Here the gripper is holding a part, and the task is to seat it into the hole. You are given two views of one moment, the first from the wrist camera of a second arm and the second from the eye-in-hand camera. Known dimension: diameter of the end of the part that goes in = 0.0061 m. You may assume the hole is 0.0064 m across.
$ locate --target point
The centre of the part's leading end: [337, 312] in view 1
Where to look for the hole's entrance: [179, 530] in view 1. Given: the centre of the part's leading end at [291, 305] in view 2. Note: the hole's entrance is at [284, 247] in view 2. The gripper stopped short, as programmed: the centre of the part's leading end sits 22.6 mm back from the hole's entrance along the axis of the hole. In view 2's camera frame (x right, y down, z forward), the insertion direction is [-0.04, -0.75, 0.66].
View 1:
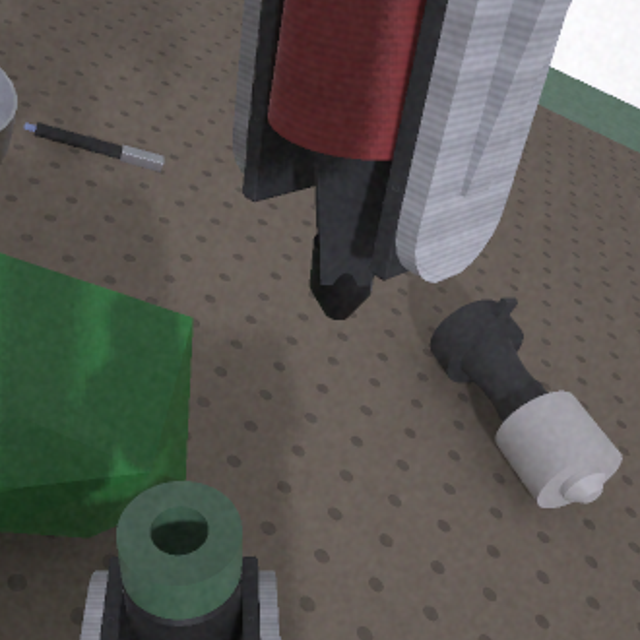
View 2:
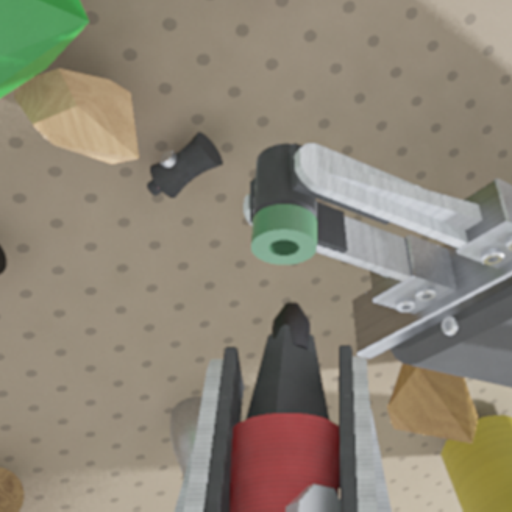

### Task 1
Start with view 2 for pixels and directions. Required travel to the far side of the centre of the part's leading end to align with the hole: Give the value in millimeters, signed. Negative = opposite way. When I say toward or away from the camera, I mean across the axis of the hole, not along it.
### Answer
+19
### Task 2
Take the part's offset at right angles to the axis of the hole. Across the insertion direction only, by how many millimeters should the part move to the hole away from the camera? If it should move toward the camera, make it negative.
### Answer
+19 mm
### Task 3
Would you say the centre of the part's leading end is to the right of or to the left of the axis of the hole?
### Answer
Right
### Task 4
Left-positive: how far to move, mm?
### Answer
2 mm
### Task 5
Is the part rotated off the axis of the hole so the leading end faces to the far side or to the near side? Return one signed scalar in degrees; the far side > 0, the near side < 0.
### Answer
+3
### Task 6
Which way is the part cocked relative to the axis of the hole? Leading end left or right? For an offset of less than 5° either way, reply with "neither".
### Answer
neither
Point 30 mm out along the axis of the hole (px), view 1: [165, 314]
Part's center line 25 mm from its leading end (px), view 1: [367, 67]
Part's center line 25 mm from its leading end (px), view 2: [285, 469]
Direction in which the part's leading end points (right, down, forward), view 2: [-0.03, -0.72, 0.69]
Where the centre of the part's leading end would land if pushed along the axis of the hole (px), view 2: [293, 194]
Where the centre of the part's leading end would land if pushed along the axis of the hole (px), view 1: [322, 463]
